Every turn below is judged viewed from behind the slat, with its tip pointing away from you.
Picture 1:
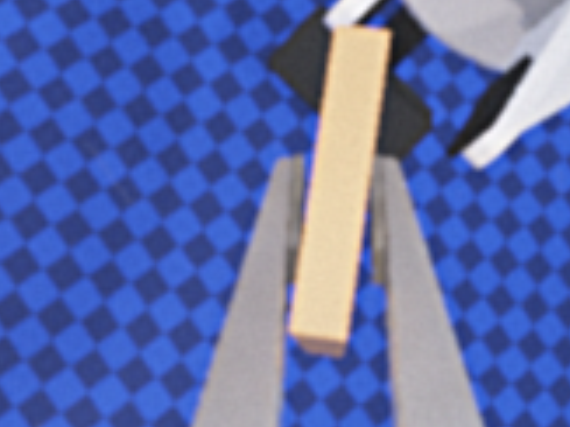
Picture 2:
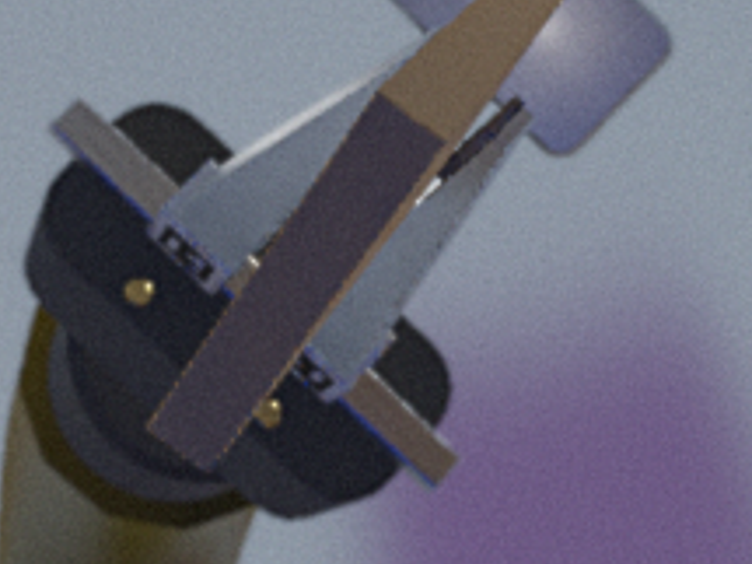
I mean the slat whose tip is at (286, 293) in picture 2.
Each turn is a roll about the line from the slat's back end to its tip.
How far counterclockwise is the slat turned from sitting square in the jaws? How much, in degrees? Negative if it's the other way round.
-8

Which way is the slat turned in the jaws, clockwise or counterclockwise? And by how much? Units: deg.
clockwise, 8 degrees
